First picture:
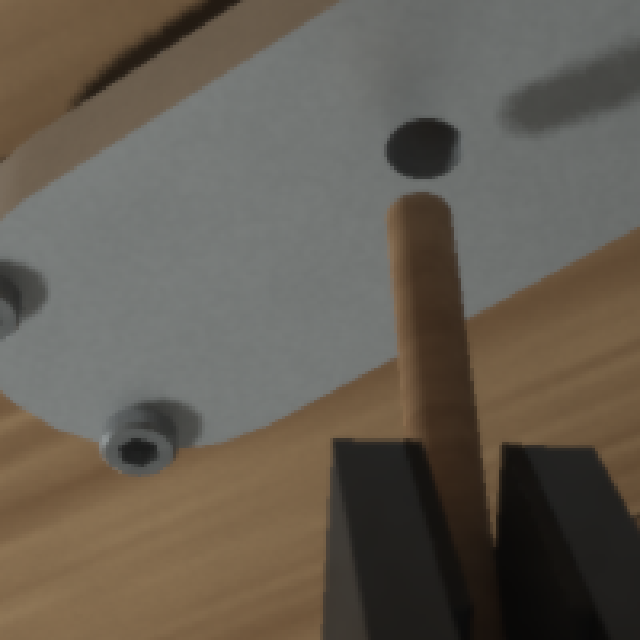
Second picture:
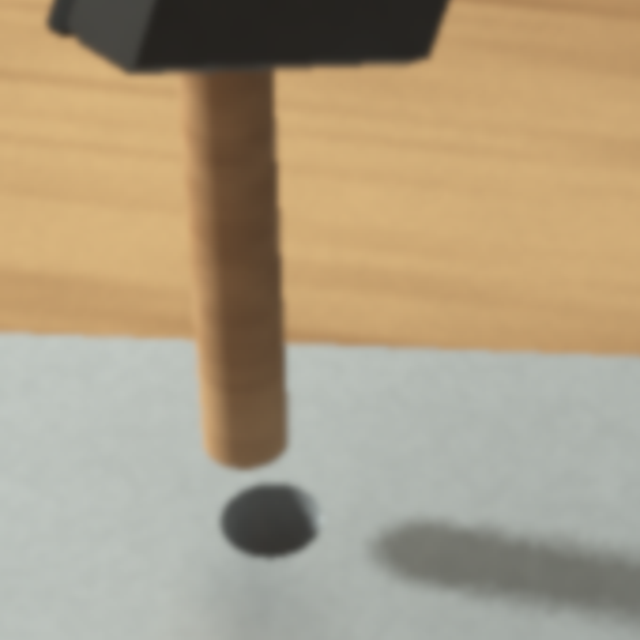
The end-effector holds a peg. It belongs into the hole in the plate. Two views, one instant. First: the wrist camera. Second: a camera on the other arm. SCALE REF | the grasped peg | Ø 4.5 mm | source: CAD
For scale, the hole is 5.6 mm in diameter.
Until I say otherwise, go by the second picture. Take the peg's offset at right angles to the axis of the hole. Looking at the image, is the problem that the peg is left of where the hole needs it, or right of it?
It's left of it.
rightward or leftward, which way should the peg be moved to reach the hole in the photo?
rightward
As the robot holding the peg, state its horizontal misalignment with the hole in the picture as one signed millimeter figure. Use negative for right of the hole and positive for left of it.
+1.1 mm
